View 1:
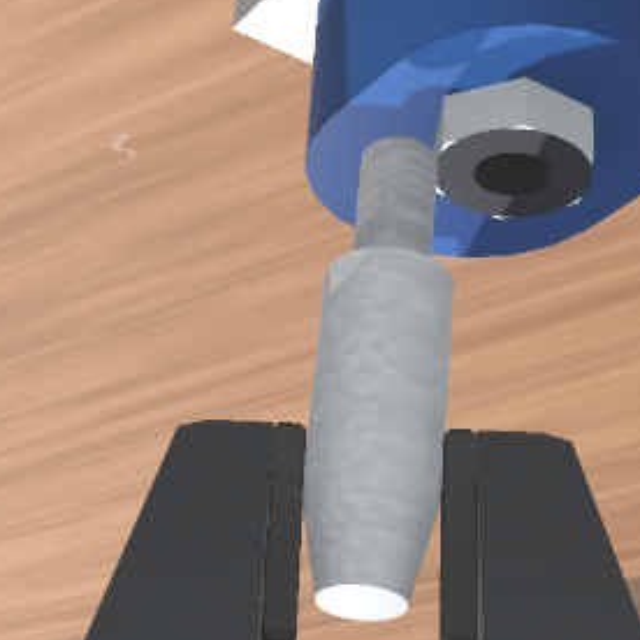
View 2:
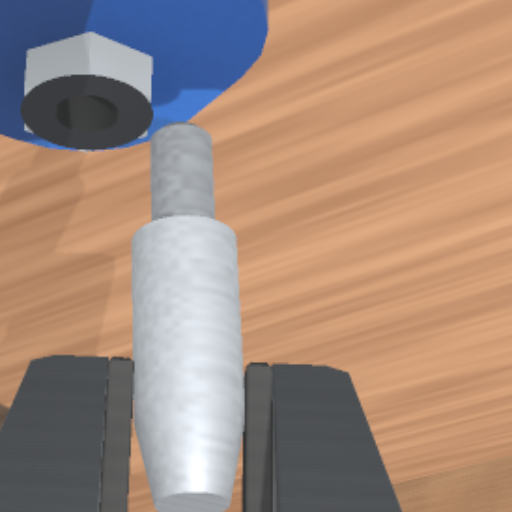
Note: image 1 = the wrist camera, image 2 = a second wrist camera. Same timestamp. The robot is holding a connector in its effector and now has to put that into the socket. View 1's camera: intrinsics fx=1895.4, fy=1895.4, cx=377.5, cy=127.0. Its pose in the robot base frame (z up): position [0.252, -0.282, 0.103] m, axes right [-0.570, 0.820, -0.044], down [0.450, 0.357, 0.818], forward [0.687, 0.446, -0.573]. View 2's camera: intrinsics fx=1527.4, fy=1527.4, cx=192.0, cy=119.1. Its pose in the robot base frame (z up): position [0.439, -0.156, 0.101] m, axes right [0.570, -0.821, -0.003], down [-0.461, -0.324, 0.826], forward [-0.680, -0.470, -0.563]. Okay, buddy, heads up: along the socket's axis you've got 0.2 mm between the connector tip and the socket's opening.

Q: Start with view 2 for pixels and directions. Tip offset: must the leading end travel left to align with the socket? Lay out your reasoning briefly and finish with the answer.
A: Leading end at (180, 133), socket at (86, 113)
Gap along the axis ≈ 0.2 mm
Pushed straight in, it lands at (180, 131)
Its miss has a component of 94.2 px right
Scale that way ≈ 11.32 px/mm
Offset = 94.2 / 11.32 = 8.3 mm
So: yes

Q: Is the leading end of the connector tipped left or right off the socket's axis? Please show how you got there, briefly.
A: Leading end at (180, 133)
30 mm back along its center line: (190, 454)
If it were straight, that would be at (177, 453)
The difference has a component of 13.1 px right
At about 12.79 px/mm, that's 13.1 / 12.79 = 1.0 mm
Its back end leans asin(1.0 / 30) = 2° that way, so its leading end points left
So: left

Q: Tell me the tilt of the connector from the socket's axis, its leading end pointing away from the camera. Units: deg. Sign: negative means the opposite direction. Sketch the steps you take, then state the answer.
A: Leading end at (180, 133)
30 mm back along its center line: (190, 454)
If it were straight, that would be at (177, 453)
The difference has a component of 1.3 px away from the camera
At about 4.92 px/mm, that's 1.3 / 4.92 = 0.3 mm
Its back end leans asin(0.3 / 30) = 1° that way, so its leading end points toward the camera
So: -1

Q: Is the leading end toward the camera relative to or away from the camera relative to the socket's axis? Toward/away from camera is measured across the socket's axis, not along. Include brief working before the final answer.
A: View 2: leading end at (180, 133), socket at (86, 113)
View 1: leading end at (400, 150), socket at (512, 174)
Let g be the gap along the axis, d the offset away from view 2's camera, and s the offset to the right in view 2
s ≈ 8.3 mm
In view 2 it looks 1.4 mm out along the axis: 0.82 g + 0.56 d - 0.02 s = 1.4
In view 1 it looks -1.6 mm out along the axis: 0.83 g - 0.55 d - 0.06 s = -1.6
Solving: g = 0.3 mm, d = 2.4 mm
So: away
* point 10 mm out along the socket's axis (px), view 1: (511, 292)
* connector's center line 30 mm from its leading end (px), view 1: (367, 540)
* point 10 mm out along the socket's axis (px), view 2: (81, 211)
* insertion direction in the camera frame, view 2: [0.00, -0.83, 0.56]
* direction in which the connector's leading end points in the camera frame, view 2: [-0.03, -0.83, 0.55]
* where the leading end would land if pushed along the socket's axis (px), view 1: (401, 148)

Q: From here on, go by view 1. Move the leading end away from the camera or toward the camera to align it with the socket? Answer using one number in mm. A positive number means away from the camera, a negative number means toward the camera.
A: 3.0
